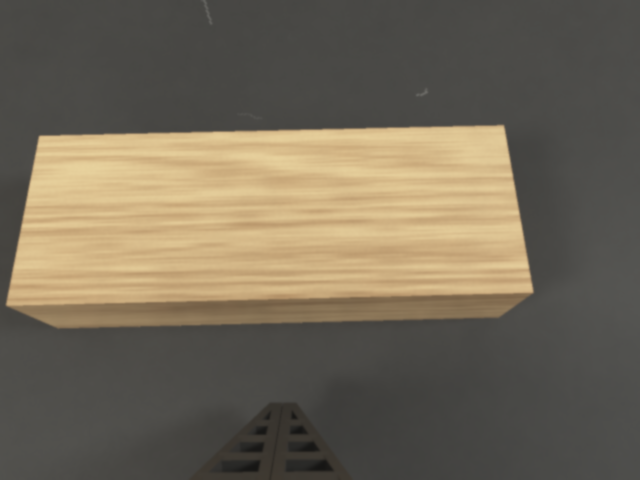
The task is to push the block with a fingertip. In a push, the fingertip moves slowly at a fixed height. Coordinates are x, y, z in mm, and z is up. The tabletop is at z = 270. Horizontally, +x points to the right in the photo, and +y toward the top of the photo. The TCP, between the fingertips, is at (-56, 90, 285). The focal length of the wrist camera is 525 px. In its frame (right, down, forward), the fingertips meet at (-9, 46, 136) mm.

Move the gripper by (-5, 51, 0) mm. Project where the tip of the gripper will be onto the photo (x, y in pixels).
(271, 234)

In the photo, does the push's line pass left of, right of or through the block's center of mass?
Through it

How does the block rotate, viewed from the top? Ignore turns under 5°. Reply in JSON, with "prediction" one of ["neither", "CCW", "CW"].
{"prediction": "neither"}
